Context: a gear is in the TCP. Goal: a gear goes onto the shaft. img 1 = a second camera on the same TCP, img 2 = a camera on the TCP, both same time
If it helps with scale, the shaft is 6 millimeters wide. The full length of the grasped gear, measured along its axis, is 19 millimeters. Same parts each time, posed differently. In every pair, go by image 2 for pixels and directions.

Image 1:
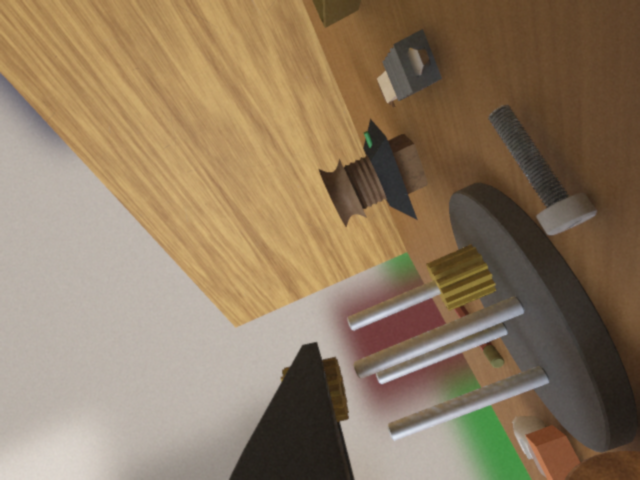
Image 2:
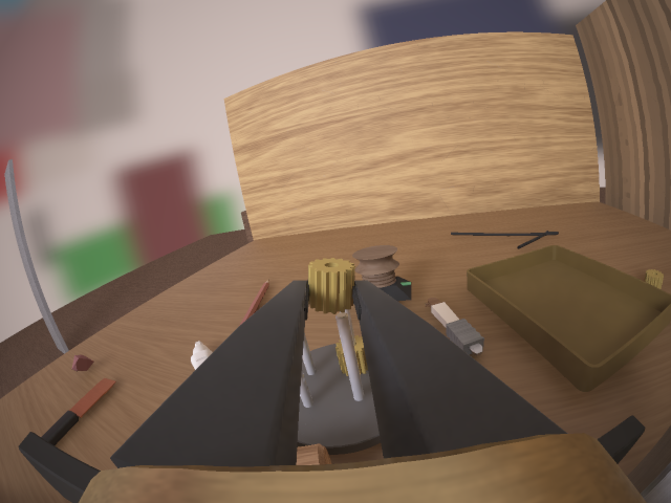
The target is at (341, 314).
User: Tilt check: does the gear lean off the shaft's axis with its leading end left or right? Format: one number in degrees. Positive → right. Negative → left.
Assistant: -11.8
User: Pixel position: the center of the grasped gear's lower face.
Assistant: (331, 303)
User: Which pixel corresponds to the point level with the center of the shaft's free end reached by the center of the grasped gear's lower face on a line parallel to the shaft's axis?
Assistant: (334, 316)
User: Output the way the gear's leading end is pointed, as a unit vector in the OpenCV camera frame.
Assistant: [-0.02, 0.97, 0.26]

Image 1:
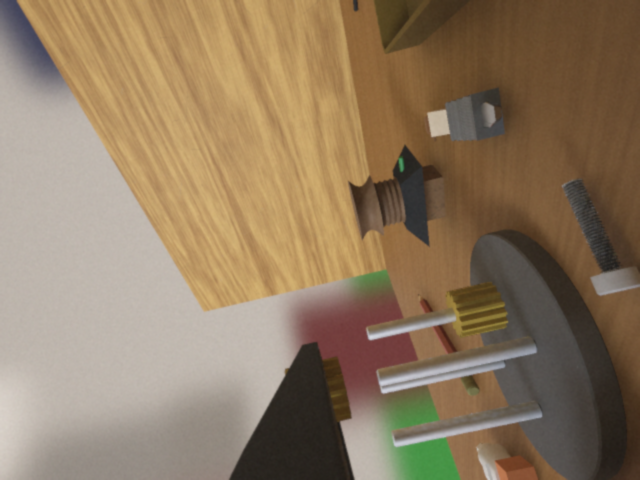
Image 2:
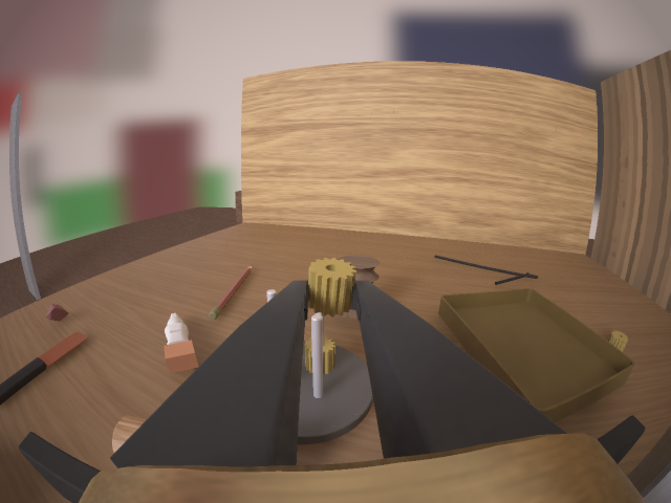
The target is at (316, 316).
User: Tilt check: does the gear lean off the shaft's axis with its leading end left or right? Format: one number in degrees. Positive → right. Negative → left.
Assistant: -3.5
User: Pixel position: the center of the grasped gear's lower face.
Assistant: (329, 303)
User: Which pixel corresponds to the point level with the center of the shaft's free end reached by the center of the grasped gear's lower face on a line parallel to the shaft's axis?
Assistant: (329, 325)
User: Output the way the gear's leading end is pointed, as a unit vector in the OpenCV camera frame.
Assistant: [-0.08, 0.92, 0.38]

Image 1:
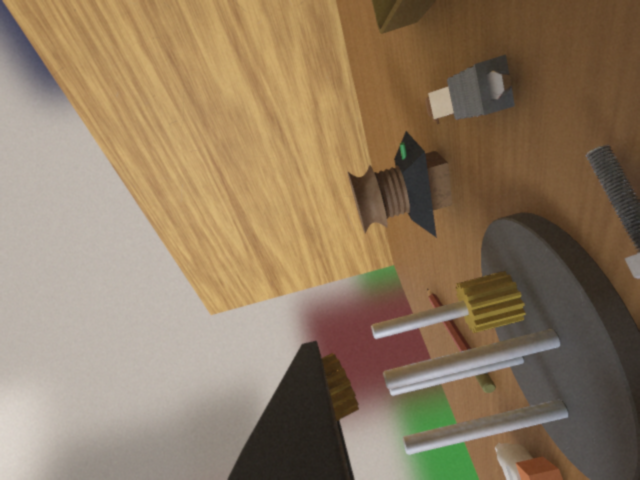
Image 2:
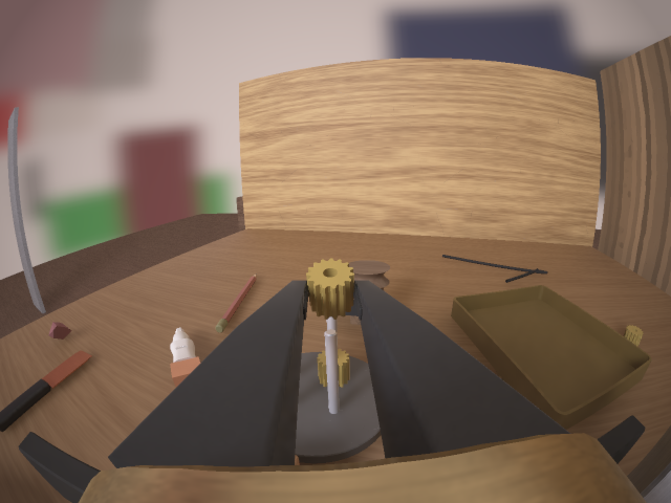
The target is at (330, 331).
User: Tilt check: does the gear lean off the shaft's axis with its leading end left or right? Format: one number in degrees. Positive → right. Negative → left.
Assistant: +0.7
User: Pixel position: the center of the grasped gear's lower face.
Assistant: (331, 303)
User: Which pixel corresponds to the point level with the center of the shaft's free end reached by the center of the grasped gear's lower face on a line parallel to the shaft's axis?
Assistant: (332, 327)
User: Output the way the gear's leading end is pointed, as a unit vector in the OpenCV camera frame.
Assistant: [0.03, 0.83, 0.56]

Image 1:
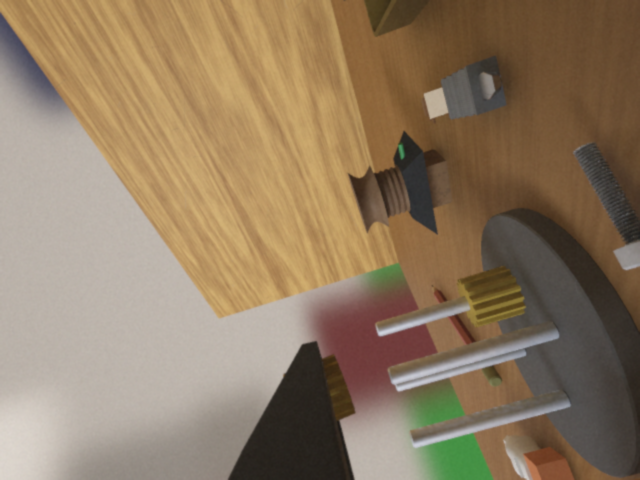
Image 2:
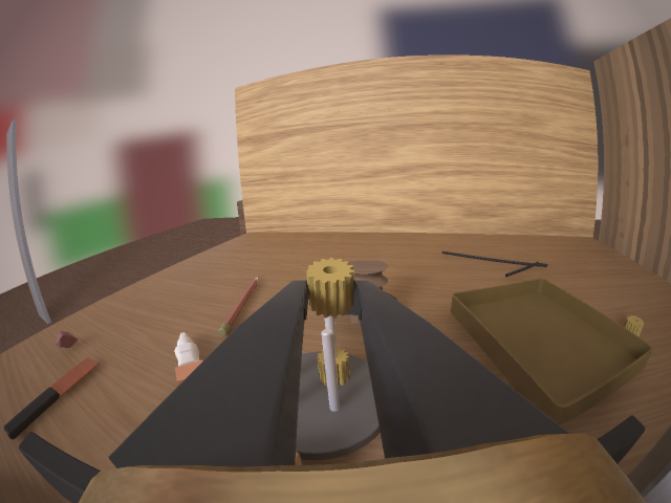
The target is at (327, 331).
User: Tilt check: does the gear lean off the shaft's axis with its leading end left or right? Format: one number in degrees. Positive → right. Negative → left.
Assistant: -1.7
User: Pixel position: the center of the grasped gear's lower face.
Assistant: (331, 303)
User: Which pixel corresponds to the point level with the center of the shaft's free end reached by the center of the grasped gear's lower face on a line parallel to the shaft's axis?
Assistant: (333, 331)
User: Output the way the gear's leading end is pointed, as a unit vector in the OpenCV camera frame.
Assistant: [0.02, 0.89, 0.46]

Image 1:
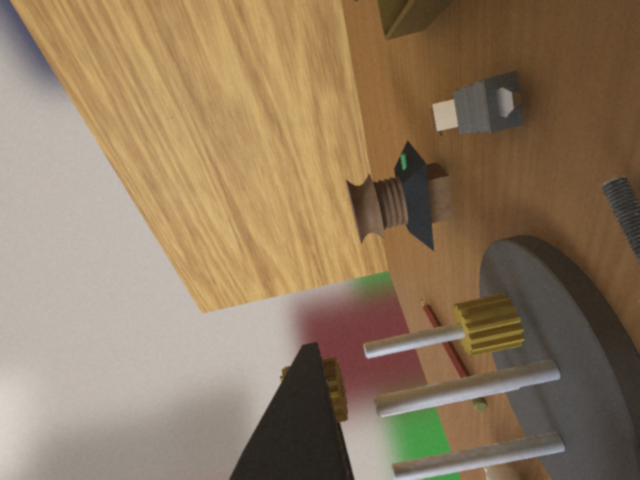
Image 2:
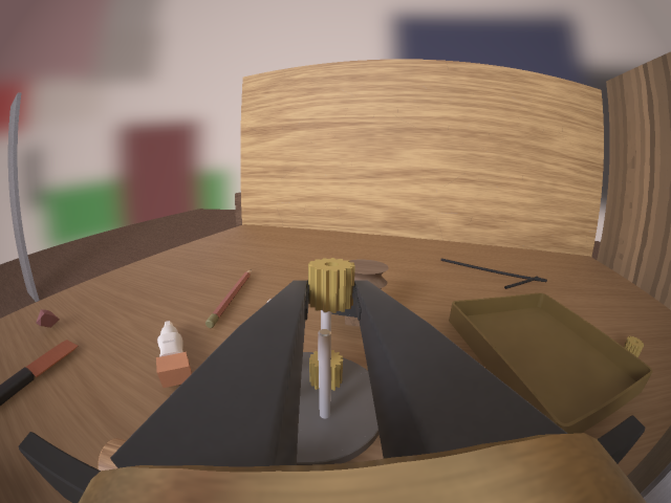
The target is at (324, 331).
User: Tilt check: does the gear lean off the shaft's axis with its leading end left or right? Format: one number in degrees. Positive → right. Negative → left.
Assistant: -0.1
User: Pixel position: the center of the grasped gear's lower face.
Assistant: (331, 303)
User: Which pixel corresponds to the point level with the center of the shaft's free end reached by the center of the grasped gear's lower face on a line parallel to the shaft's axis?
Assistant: (330, 322)
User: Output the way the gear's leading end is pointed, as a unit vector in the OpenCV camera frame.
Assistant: [-0.02, 0.97, 0.22]
